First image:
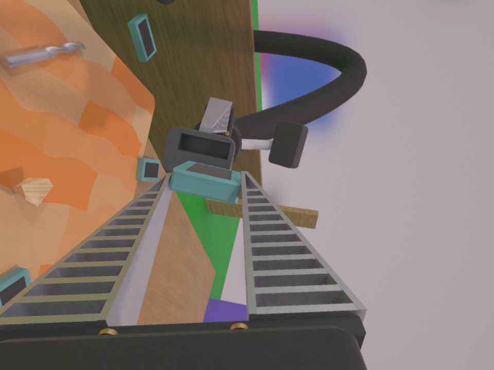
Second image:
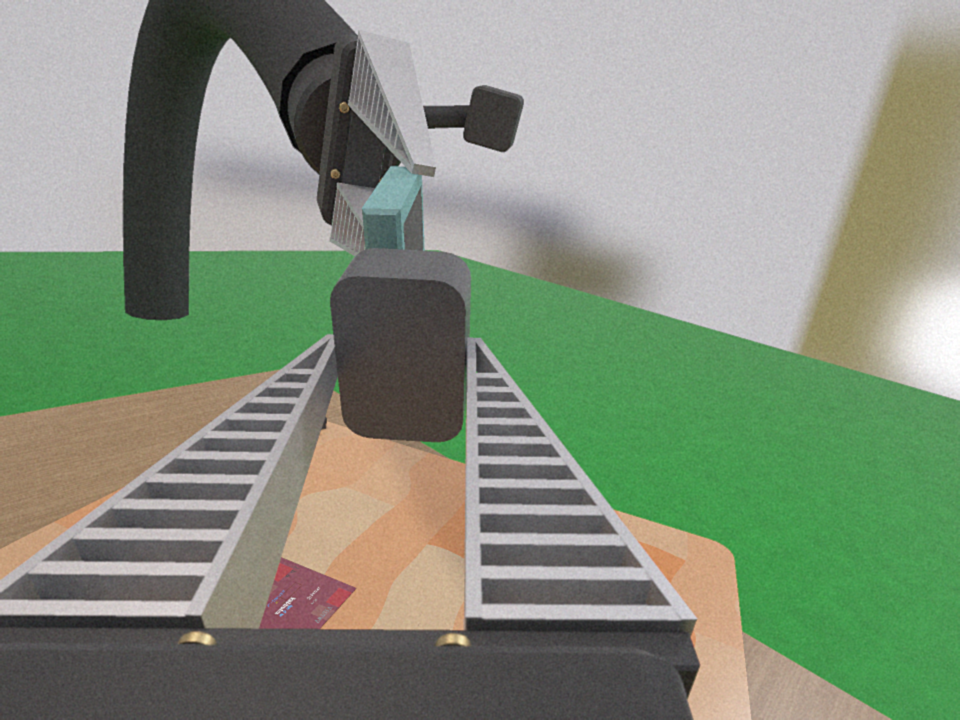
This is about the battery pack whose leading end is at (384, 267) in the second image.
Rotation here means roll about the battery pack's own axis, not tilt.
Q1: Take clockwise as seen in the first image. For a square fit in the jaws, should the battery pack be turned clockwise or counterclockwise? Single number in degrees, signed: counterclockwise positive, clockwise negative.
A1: 14

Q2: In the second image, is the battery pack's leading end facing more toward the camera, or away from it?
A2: Toward
